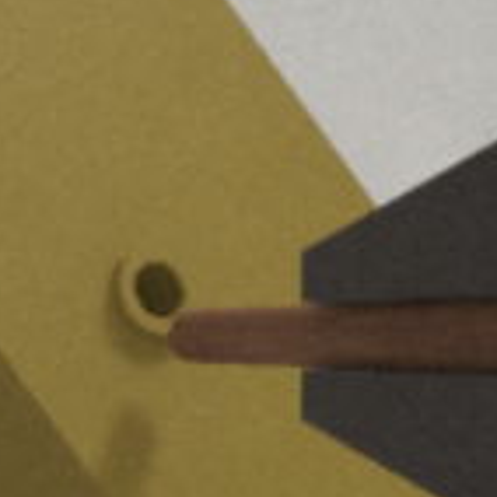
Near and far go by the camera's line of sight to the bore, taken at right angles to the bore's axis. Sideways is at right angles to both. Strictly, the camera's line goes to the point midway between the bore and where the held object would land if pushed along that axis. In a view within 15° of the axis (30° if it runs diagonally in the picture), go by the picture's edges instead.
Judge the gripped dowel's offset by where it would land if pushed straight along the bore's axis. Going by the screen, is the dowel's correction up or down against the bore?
The correction is up on the screen.
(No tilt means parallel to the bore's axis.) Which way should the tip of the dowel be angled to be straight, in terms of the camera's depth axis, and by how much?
Toward the camera, 17°
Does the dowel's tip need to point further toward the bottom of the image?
Yes
